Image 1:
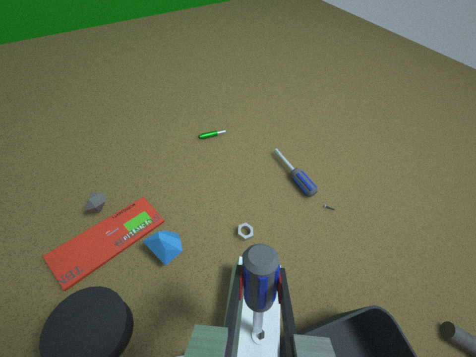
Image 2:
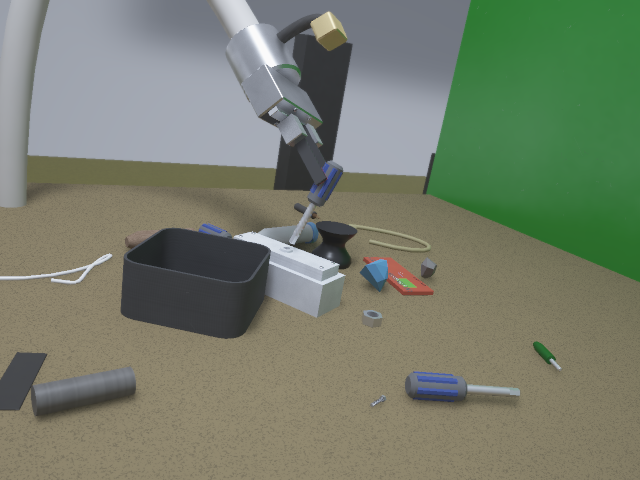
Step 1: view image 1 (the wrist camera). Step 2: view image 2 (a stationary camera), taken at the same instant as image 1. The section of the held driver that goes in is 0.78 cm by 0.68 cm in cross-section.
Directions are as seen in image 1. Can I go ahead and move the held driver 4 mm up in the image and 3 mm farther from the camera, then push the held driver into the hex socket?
No. That move goes the wrong way. Swing the held driver's rear end 19° down in the image and 11° farther from the camera, pivoting on its leading end. Shift the held driver 4 mm down in the image and 3 mm farther from the camera. Then slide it straight in.
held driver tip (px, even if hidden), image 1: (257, 329)
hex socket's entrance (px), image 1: (260, 333)
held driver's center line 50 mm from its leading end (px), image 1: (258, 298)
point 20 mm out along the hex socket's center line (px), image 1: (268, 332)
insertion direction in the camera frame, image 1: [-0.22, 0.60, 0.77]
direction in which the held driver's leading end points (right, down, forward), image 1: [0.04, 0.81, 0.59]
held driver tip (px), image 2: (291, 243)
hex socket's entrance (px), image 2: (286, 248)
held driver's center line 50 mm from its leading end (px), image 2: (313, 203)
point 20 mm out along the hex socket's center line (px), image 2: (289, 230)
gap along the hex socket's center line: 6 mm
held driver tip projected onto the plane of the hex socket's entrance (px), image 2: (290, 247)
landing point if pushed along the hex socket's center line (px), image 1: (255, 329)

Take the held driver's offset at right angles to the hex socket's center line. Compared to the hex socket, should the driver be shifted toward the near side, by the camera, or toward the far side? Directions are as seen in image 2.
Toward the near side, 2 mm.

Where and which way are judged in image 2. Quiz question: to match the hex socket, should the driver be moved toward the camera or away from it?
Toward it
